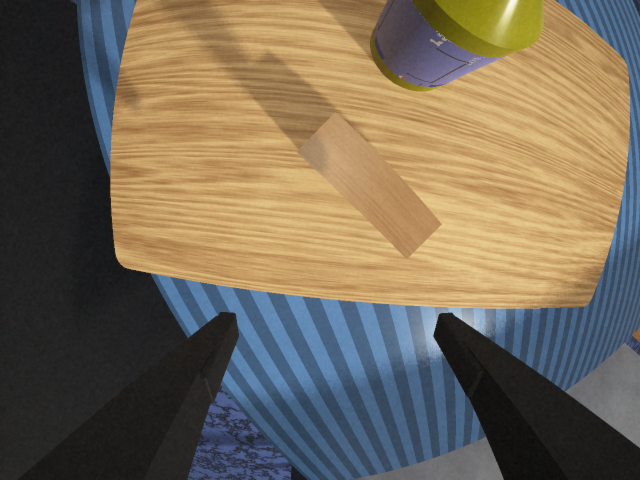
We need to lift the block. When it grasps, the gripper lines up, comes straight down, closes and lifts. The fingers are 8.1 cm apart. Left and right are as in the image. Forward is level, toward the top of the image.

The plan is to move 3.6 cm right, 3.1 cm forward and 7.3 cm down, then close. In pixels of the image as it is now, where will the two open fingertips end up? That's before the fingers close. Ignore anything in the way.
[323, 210] and [448, 215]

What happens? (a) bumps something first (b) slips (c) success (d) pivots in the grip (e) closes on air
c

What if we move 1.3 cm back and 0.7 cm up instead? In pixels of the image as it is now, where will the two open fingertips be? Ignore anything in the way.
[238, 359] and [434, 357]

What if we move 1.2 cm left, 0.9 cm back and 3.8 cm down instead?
[236, 298] and [386, 301]
